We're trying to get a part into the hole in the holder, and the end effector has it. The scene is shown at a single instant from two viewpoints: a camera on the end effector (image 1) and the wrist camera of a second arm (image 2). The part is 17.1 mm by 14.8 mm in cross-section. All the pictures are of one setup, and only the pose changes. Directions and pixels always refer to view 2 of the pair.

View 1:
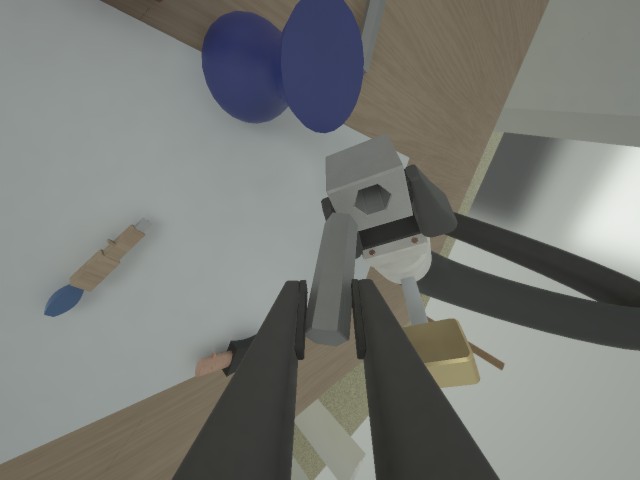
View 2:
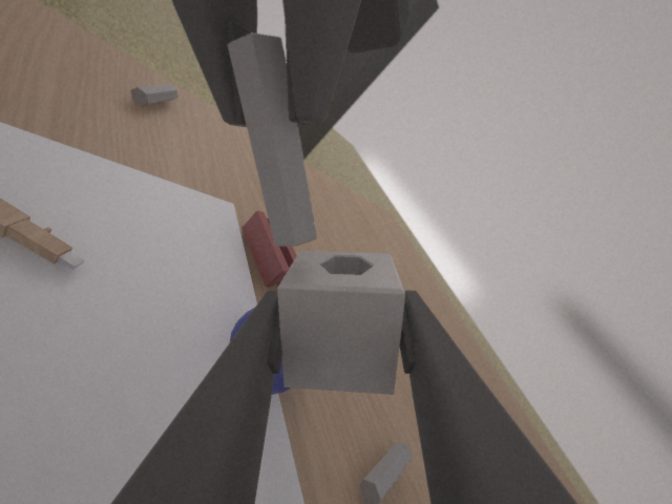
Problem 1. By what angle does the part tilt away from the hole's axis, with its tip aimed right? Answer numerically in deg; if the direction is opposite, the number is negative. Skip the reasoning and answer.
9.1

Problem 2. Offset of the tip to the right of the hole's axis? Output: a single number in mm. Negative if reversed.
-18.0

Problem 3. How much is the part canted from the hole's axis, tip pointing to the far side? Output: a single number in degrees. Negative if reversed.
-1.1

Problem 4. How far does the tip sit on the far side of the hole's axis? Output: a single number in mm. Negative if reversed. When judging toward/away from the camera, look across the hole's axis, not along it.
1.4
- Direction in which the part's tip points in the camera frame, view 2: [0.14, 0.94, 0.31]

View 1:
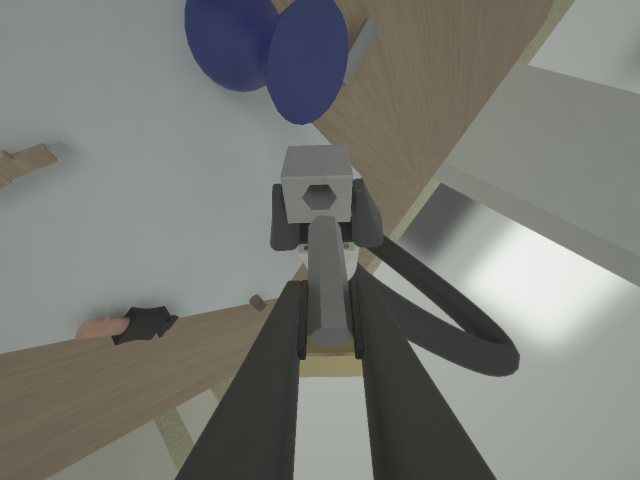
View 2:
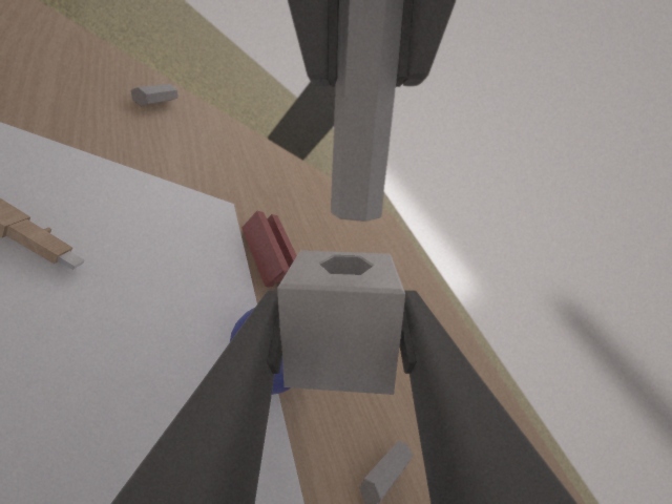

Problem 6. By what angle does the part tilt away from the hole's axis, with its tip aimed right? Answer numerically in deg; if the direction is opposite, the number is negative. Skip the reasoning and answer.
-2.0

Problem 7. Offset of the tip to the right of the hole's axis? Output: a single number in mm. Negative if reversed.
2.7

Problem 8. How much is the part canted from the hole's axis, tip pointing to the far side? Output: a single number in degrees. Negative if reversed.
0.0

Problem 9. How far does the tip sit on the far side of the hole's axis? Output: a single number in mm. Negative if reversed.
-4.5
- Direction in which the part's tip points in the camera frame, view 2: [-0.05, 0.94, 0.33]

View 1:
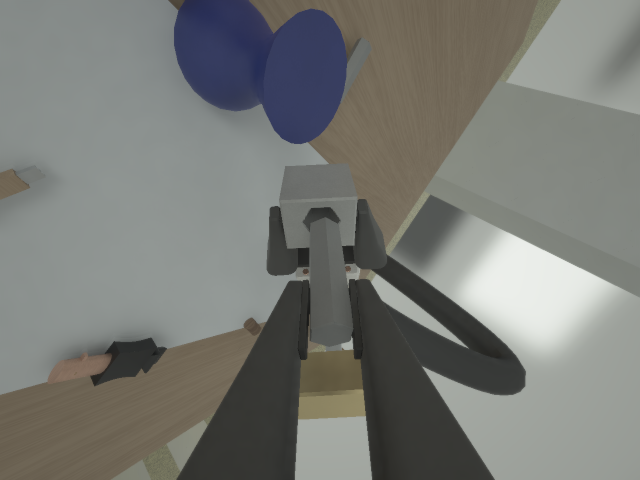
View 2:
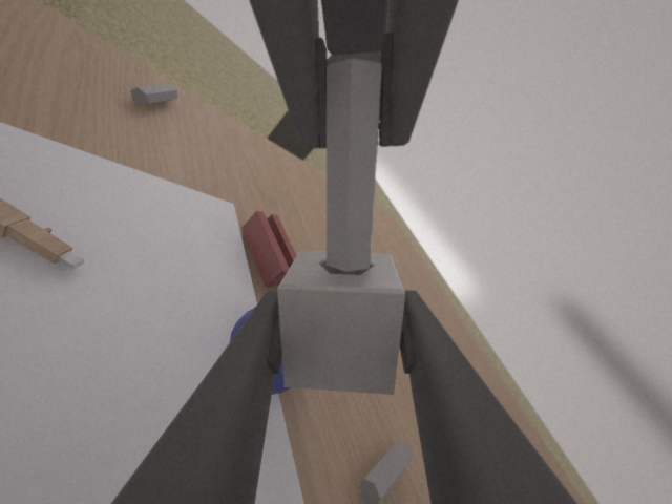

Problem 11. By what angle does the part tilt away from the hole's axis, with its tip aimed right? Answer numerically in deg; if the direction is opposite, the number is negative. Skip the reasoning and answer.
0.0

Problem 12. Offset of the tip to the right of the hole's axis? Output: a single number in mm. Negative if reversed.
1.1

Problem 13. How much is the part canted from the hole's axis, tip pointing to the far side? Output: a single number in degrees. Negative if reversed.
0.0

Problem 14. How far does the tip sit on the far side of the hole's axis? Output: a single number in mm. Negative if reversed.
-3.7
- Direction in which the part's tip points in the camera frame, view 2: [-0.02, 0.95, 0.33]
